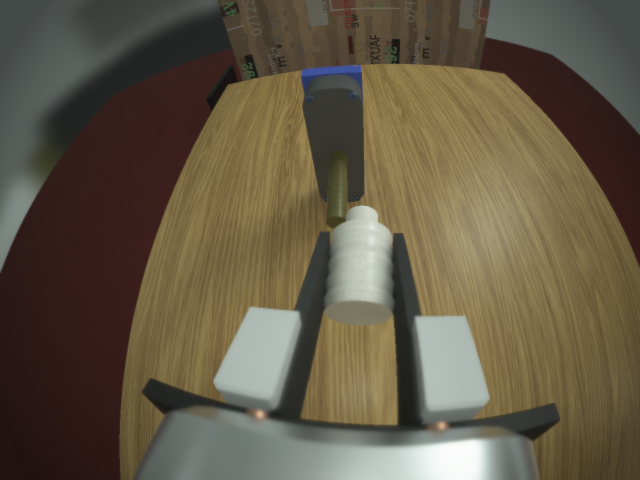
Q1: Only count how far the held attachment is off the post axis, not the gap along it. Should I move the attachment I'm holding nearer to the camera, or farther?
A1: I should move it farther.
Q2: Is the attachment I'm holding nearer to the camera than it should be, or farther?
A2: It's nearer than it should be.
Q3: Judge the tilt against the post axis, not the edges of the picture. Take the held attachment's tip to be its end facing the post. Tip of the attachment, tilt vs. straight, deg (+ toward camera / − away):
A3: -6°
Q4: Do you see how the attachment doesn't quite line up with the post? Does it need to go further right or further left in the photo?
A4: It needs to go further left.
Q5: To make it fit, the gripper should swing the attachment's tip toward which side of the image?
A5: Left
